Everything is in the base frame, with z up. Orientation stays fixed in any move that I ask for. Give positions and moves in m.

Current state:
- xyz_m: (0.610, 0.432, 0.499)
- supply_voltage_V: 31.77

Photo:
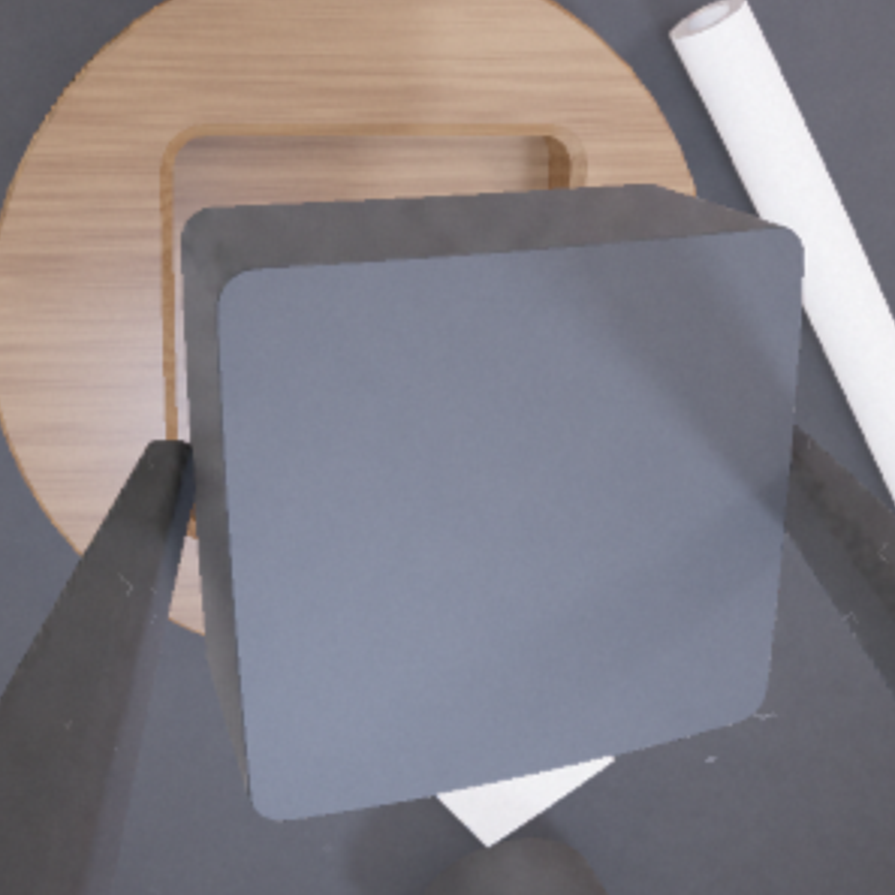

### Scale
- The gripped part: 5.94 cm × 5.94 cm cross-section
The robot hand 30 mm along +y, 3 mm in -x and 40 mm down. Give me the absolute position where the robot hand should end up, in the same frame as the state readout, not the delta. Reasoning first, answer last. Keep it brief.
Now at (0.610, 0.432, 0.499)
Move by (-0.003, 0.030, -0.040)
x: 0.610 - 0.003 = 0.607
y: 0.432 + 0.030 = 0.462
z: 0.499 - 0.040 = 0.459
Answer: (0.607, 0.462, 0.459)
